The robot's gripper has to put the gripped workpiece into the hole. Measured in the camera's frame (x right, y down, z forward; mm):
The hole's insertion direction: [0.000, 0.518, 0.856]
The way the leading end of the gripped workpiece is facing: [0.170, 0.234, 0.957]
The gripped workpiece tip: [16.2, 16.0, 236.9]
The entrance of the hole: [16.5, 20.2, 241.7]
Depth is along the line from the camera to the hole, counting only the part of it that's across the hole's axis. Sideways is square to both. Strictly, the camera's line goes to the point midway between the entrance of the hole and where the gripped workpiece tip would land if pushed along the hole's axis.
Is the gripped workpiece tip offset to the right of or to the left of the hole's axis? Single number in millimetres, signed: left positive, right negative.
0.5

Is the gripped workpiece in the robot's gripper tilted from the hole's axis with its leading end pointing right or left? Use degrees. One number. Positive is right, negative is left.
7

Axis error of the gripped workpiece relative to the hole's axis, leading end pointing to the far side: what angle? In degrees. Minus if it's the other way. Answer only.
19

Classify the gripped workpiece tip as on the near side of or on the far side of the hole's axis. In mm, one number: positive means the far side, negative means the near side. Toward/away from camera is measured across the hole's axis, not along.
1.0
